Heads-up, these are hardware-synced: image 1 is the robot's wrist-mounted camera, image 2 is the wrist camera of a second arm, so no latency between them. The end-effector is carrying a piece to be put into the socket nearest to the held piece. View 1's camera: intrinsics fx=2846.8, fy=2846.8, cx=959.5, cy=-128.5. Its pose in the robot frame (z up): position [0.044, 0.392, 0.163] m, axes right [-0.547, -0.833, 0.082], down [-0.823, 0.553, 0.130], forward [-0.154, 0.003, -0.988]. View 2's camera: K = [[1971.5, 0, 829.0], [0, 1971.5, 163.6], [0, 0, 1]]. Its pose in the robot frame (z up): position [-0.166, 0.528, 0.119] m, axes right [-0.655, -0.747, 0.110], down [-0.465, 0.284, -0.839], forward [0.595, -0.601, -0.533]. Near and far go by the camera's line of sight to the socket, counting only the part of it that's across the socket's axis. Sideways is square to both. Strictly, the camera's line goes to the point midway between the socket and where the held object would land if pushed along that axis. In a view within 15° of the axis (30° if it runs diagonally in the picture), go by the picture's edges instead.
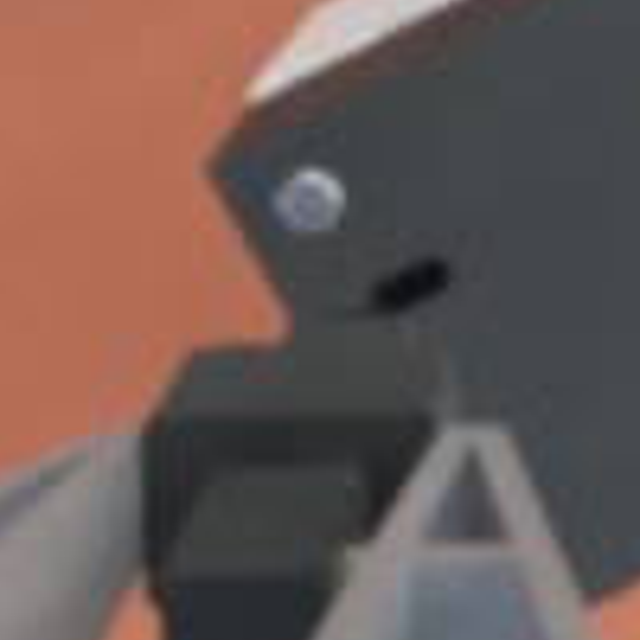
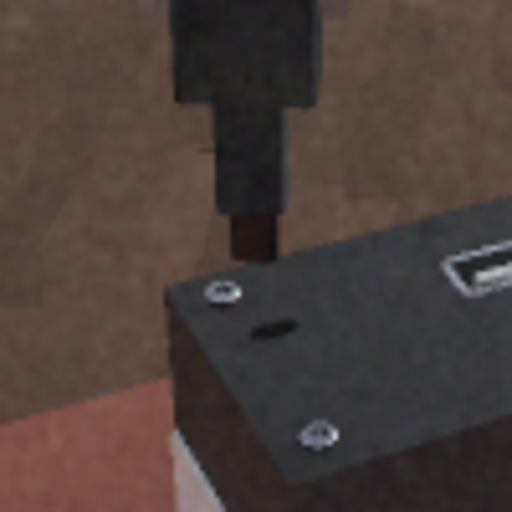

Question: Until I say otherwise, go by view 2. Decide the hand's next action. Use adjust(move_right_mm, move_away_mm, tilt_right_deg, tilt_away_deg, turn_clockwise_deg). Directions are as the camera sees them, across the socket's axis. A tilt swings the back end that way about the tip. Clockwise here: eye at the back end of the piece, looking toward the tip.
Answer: adjust(1.7, -0.6, -1, -2, -27)
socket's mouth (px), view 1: (409, 287)
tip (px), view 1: (365, 325)
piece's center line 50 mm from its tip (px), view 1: (257, 589)
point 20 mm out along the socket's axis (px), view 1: (375, 374)
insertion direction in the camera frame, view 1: [-0.08, -0.13, 0.99]
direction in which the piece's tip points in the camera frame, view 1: [-0.10, -0.10, 0.99]
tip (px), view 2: (254, 257)
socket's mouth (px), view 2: (273, 330)
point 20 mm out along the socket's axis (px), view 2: (266, 192)
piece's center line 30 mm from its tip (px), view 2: (248, 32)
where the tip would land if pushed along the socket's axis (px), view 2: (258, 328)
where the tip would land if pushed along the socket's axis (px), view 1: (384, 282)
